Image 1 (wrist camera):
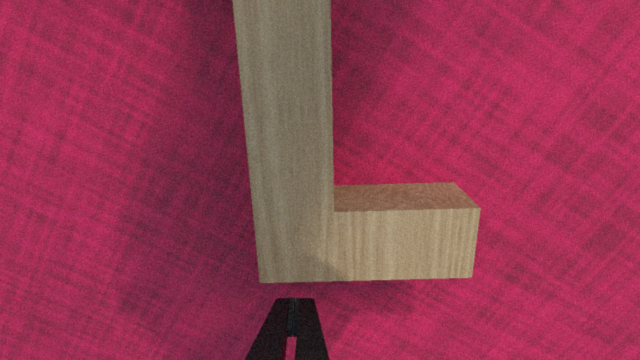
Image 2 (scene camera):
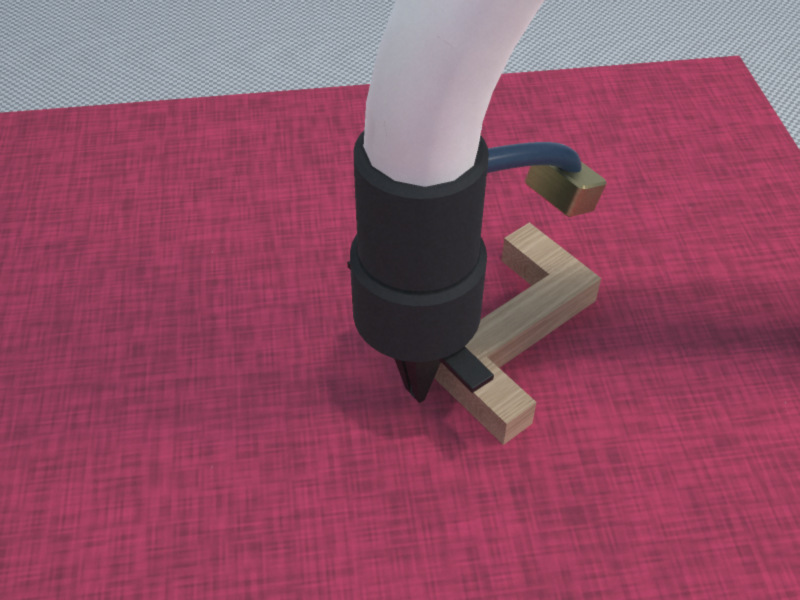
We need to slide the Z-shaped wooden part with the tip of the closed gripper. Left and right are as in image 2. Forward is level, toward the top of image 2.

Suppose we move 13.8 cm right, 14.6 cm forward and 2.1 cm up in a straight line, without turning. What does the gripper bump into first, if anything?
The Z-shaped wooden part
